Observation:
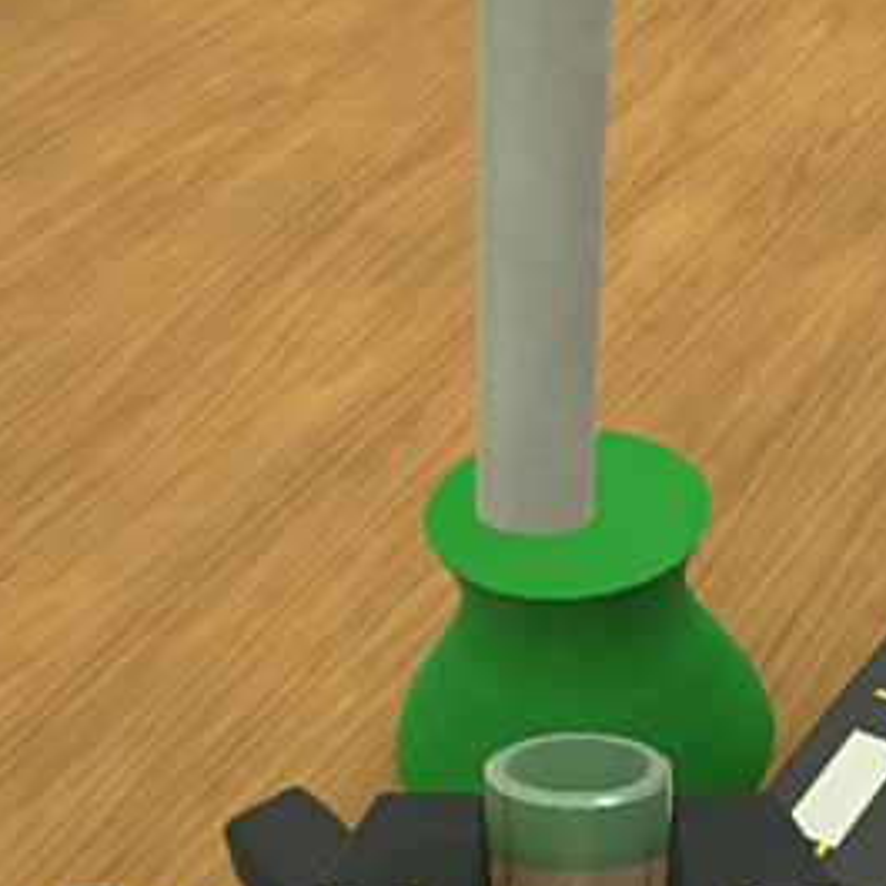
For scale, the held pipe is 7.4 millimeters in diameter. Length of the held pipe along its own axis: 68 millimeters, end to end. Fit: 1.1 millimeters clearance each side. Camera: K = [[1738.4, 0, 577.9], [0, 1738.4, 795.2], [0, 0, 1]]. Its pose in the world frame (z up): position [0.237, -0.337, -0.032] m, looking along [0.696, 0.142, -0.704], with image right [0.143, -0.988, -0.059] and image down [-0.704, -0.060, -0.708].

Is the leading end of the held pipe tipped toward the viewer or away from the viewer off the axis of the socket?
away
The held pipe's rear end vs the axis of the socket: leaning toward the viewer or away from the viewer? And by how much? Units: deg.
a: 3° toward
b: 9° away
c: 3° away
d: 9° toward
d
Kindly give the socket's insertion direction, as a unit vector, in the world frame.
[-0.38, 0.00, -0.93]
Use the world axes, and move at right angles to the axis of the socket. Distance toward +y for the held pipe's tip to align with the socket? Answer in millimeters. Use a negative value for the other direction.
-3
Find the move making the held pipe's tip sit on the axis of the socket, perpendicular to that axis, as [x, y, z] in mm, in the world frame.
[-1.5, -3.1, 0.6]
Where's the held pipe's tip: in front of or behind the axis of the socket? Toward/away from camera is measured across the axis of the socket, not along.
behind
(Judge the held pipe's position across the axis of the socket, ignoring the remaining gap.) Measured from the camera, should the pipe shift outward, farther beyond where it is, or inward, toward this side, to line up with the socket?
Inward
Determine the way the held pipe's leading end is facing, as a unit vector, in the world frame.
[-0.24, 0.05, -0.97]
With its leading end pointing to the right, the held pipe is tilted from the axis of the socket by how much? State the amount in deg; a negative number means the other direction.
-2
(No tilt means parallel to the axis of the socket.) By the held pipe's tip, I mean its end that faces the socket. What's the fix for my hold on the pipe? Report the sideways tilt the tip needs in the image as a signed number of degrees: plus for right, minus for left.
2°
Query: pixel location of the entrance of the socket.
(578, 764)
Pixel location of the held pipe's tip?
(534, 511)
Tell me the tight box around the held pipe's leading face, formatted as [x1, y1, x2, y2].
[475, 489, 592, 534]
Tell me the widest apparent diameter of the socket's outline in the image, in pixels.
146
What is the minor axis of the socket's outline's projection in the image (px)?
55
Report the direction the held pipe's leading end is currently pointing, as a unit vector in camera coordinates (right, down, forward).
[-0.03, 0.85, 0.52]
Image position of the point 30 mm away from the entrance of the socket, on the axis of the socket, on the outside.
(578, 291)
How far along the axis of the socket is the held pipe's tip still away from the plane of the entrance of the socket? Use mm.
16 mm
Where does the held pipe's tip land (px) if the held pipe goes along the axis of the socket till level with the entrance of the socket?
(536, 753)
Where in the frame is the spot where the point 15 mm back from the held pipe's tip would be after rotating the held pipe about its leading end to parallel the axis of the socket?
(531, 264)
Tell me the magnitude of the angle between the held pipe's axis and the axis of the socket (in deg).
9
